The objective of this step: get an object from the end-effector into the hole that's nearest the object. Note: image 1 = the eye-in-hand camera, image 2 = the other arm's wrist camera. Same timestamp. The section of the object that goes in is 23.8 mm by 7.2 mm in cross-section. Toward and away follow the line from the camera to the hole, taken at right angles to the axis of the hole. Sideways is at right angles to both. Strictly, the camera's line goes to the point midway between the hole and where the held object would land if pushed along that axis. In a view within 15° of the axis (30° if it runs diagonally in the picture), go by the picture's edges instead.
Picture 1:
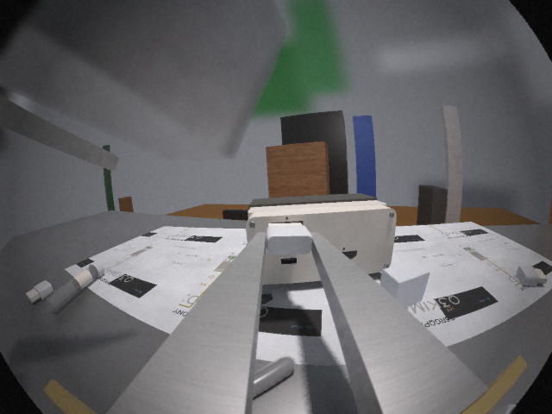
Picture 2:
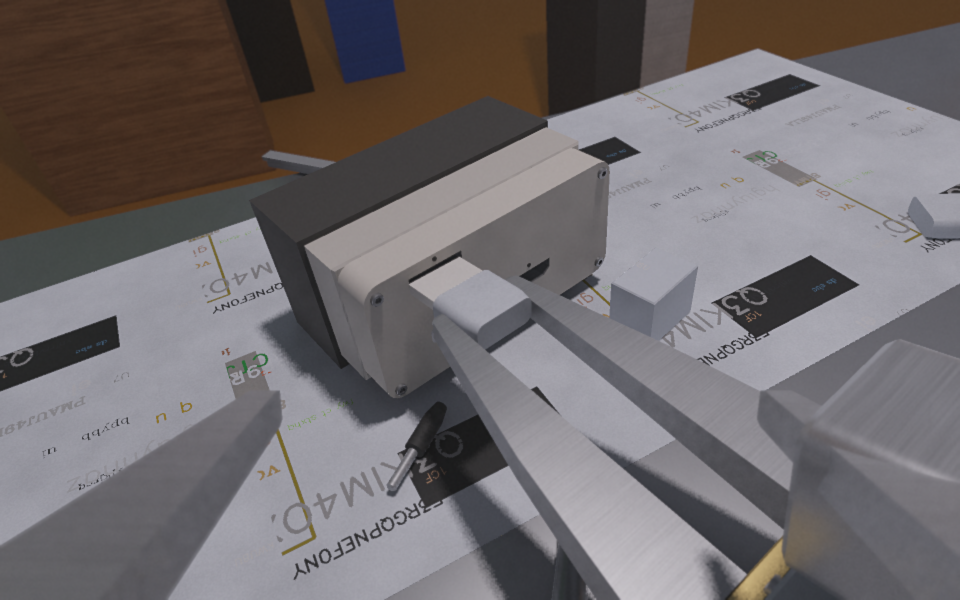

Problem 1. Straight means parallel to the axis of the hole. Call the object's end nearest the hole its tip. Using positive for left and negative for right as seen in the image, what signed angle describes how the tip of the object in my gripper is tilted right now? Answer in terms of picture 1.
3°
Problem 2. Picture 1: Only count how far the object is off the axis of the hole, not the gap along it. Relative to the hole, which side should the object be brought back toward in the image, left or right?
Right
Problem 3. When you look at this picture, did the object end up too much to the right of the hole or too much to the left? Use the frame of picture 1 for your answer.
left
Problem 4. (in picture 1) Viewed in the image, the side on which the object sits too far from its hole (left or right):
Left
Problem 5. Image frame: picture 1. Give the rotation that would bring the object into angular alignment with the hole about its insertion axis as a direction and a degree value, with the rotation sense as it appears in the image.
anticlockwise 3 deg
